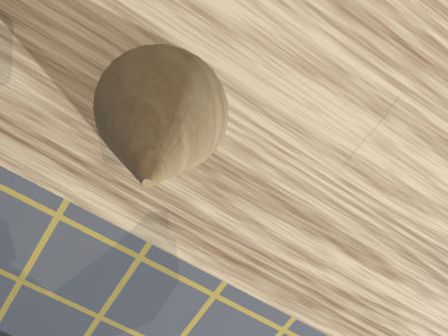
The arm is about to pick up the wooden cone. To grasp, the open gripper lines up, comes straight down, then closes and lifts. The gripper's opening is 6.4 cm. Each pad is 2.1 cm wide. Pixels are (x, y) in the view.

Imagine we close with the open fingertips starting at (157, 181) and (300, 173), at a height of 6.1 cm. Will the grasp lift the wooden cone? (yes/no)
no
